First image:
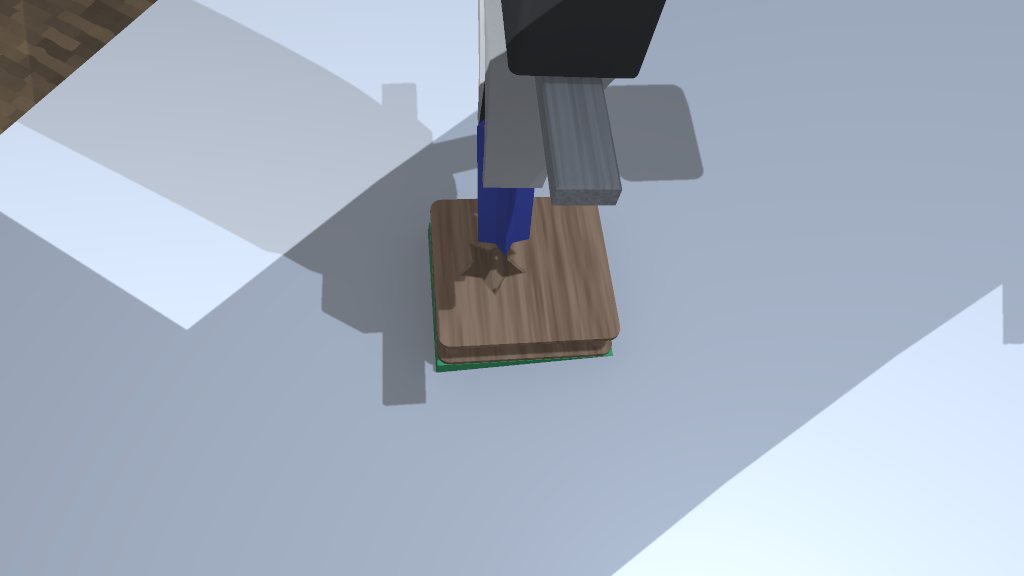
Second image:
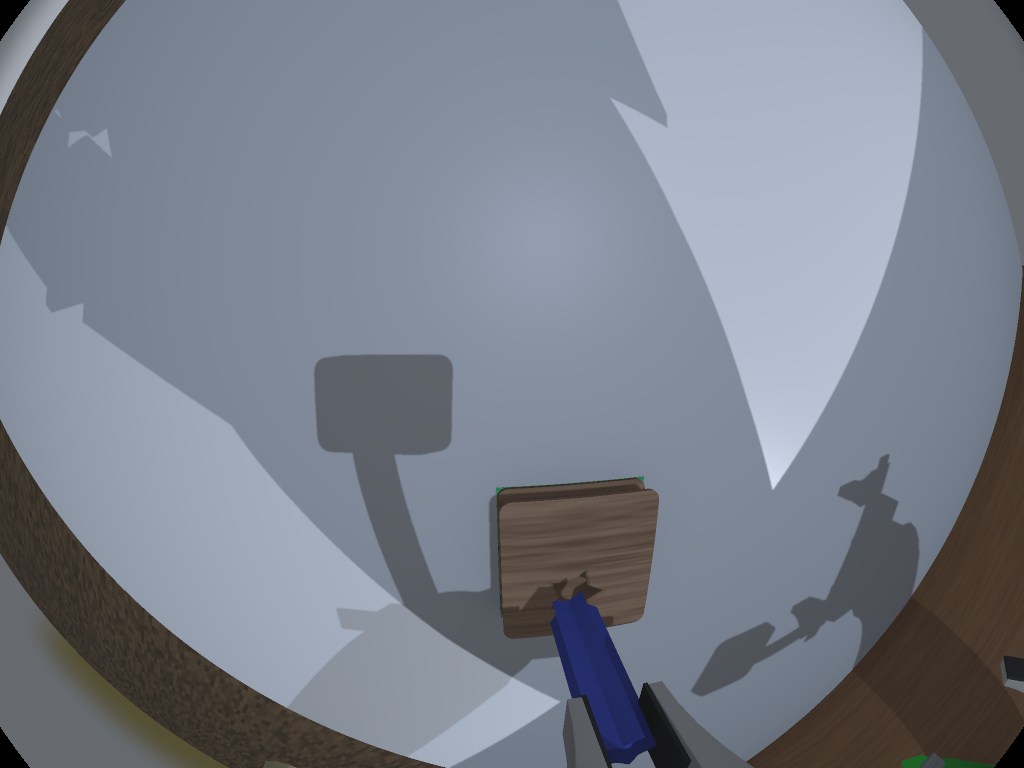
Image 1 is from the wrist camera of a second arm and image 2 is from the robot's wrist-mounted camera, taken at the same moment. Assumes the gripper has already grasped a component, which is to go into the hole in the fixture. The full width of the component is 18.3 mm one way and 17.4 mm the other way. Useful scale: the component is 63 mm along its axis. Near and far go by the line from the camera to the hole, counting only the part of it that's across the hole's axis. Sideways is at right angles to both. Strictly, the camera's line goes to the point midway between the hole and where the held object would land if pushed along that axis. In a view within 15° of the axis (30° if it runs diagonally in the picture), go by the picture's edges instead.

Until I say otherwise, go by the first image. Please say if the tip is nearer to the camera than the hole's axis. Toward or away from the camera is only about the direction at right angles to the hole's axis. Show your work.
The first image: tip at [503, 233], hole at [491, 264]
The second image: tip at [571, 610], hole at [575, 595]
Let g be the gap along the axis, d the offset away from the first image's camera, and s the offset to the right in the first image
s ≈ 2.3 mm
In the first image it looks 11.5 mm out along the axis: 0.51 g + 0.86 d - 0.01 s = 11.5
In the second image it looks 4.8 mm out along the axis: 0.63 g - 0.42 d - 0.65 s = 4.8
Solving: g = 13.6 mm, d = 5.4 mm
So: no

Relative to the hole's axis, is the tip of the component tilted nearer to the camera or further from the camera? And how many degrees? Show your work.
If it were straight, the component would be seen about 33° from end-on
It's seen about 32° from end-on
Its tail end leans 33 - 32 = 1° nearer to the camera, so its tip points further from the camera
So: further, 1°

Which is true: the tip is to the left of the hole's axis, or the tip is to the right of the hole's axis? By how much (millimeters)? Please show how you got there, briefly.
Tip at [503, 233], hole at [491, 264]
Gap along the axis ≈ 13.5 mm
Pushed straight in, it lands at [499, 252]
Its miss has a component of 6.3 px to the right
Scale that way ≈ 2.7 px/mm
Offset = 6.3 / 2.7 = 2.3 mm
So: right, 2.3 mm

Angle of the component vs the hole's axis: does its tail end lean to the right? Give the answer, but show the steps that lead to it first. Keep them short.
Tip at [503, 233]
20 mm back along its center line: [504, 201]
If it were straight, that would be at [508, 200]
The difference has a component of 3.7 px to the left
At about 3.0 px/mm, that's 3.7 / 3.0 = 1.2 mm
Its tail end leans asin(1.2 / 20) = 3° that way, so its tip points to the right
So: no
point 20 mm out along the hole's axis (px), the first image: [496, 235]
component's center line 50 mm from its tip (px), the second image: [611, 717]
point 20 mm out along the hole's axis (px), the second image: [588, 625]
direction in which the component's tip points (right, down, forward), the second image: [-0.10, -0.15, 0.98]
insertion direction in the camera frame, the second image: [-0.09, -0.08, 0.99]
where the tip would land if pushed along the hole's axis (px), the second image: [564, 590]

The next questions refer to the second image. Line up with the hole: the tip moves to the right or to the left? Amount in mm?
right, 3.4 mm

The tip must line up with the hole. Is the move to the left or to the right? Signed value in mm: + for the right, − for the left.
3.4
